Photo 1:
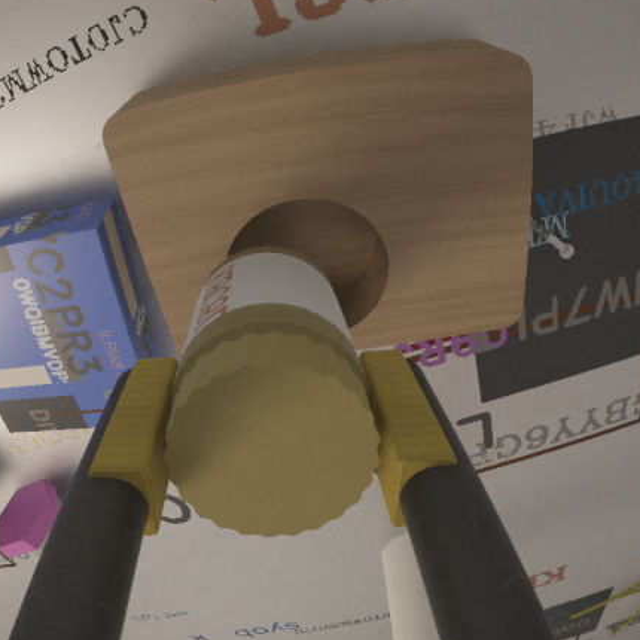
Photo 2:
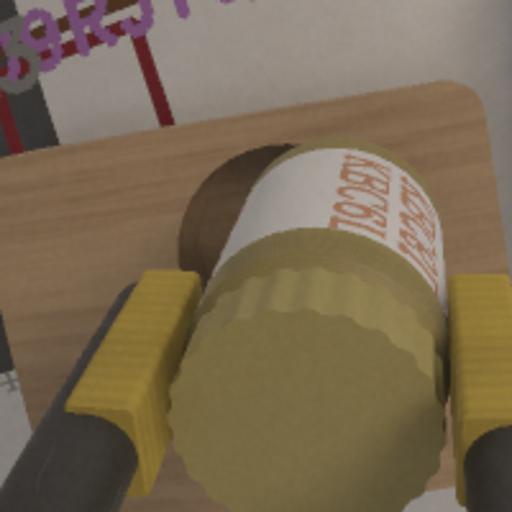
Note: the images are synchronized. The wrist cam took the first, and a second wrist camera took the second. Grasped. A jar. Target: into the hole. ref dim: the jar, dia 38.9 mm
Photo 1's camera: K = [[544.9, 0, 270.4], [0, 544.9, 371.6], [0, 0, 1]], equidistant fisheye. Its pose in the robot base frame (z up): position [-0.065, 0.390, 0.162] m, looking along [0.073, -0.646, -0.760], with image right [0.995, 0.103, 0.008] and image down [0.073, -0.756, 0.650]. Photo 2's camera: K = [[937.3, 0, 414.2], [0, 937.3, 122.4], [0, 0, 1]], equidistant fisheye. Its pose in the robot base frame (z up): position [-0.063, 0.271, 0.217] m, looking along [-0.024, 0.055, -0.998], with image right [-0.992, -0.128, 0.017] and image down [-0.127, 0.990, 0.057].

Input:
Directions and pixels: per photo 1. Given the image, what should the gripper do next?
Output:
Tilt the jar's back end 13 deg away from the camera, pivoting on its leading end. Shift the jar 12 mm right and 7 mm toward the camera. Then push it straight in.
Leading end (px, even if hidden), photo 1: (267, 311)
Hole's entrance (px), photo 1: (307, 274)
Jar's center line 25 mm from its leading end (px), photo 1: (268, 349)
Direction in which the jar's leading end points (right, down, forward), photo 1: [-0.02, -0.46, 0.89]
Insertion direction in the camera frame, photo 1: [-0.01, -0.65, 0.76]
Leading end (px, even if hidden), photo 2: (342, 229)
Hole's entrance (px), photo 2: (288, 257)
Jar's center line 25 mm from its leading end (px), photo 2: (331, 285)
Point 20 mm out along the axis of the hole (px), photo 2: (275, 278)
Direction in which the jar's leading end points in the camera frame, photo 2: [0.00, -0.28, 0.96]
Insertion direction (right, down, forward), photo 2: [-0.02, -0.06, 1.00]
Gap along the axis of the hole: 8 mm
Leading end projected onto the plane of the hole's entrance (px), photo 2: (344, 222)
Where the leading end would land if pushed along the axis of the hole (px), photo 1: (267, 297)
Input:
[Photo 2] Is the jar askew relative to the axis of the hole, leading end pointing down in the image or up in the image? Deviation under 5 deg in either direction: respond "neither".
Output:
Up
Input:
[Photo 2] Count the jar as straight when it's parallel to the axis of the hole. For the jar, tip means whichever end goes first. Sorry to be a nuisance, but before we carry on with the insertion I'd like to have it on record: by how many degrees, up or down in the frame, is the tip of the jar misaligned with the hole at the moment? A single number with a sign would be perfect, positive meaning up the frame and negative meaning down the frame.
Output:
+13°
